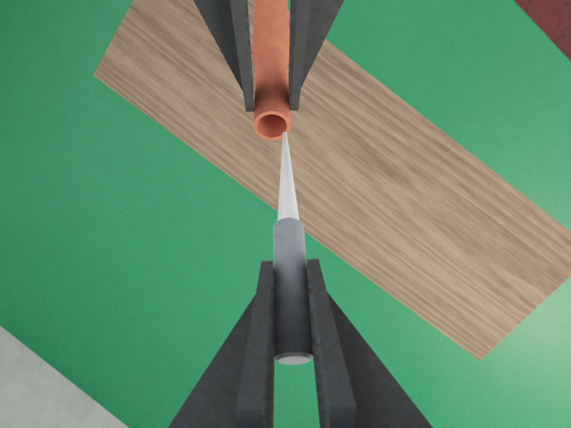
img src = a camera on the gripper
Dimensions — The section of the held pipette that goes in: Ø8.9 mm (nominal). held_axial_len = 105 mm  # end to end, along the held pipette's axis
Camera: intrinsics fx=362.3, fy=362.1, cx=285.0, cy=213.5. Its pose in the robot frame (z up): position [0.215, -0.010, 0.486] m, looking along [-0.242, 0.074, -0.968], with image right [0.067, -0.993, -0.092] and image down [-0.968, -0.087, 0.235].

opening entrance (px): [272, 126]
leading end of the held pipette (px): [284, 133]
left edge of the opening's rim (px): [257, 126]
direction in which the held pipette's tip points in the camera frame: [-0.03, -0.81, 0.59]
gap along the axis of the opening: 2.1 mm
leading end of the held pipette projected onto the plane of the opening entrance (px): [284, 130]
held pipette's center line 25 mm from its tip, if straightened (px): [286, 171]
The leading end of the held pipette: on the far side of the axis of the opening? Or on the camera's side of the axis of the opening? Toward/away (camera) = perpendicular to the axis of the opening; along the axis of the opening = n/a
far side
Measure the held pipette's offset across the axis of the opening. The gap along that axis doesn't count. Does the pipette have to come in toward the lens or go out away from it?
in
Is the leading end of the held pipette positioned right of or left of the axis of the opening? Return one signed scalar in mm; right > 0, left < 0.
6.1
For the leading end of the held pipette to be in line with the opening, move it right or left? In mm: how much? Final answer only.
left, 6.1 mm
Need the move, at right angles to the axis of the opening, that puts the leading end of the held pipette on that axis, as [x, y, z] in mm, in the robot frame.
[1.4, 6.0, 2.3]
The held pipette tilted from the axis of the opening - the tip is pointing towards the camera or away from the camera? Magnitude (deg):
0°
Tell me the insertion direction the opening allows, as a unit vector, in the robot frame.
[0.64, 0.14, -0.76]
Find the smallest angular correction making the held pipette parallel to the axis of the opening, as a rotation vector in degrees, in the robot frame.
[0, 0, 0]
